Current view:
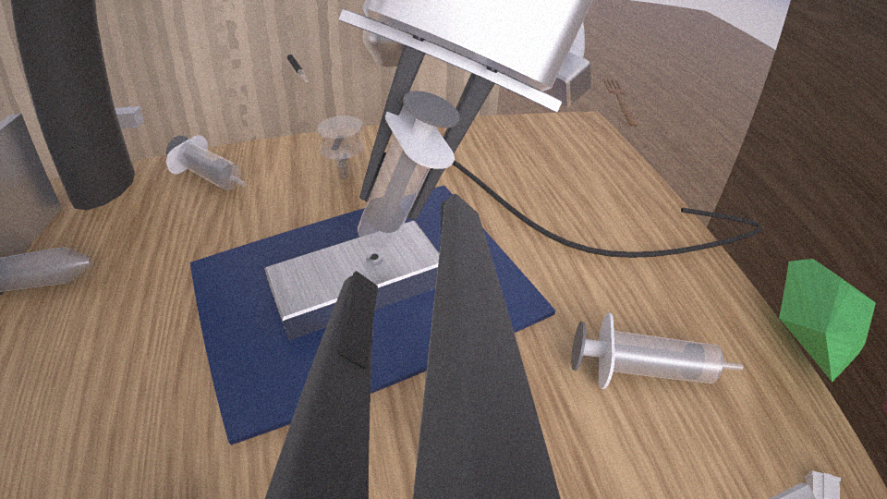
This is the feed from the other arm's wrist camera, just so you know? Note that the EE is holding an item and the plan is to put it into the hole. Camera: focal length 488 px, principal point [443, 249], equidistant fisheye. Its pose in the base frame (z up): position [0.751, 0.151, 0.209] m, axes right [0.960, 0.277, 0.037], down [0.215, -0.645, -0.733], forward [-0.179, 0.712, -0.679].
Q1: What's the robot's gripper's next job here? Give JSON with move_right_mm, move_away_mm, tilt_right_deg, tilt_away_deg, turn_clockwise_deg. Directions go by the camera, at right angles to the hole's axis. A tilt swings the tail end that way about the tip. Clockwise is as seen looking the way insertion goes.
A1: {"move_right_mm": 3.5, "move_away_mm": 0.0, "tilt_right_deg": -19, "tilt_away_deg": 6, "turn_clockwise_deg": 0}
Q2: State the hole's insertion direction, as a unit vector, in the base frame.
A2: [0.00, 0.00, -1.00]
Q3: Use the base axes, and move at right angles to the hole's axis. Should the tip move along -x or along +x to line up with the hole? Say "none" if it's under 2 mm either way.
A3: +x
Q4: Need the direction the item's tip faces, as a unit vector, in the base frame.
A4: [-0.34, -0.06, -0.94]
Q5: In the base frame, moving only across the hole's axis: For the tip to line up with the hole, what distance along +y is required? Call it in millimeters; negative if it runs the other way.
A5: 1.5
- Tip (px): [367, 255]
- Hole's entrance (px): [374, 256]
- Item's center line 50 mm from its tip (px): [396, 188]
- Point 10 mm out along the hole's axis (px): [372, 243]
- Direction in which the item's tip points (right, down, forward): [-0.38, 0.65, 0.66]
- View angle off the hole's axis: 46.5°
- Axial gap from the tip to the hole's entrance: 1.2 mm
